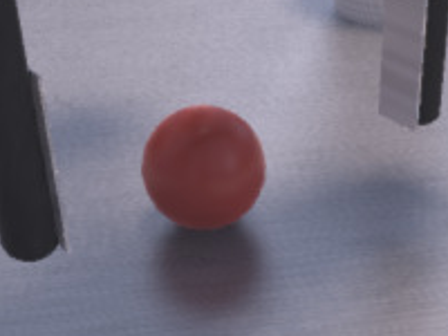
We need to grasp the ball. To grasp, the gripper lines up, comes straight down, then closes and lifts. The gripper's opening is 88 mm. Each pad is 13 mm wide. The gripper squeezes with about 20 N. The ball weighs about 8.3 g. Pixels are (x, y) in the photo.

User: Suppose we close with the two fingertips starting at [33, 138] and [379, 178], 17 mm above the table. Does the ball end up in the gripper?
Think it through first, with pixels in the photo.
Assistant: Way in: clear.
The fingers overlap it by 13 mm from their tips.
Width at the pads: 28 mm
Once gripped, the pads press on it about 10° from head-on.
Weight: about 8.3 g
Center of mass: [203, 167], 1 mm horizontally from the middle of where it's gripped
The pads can hold that.
Answer: Yes.
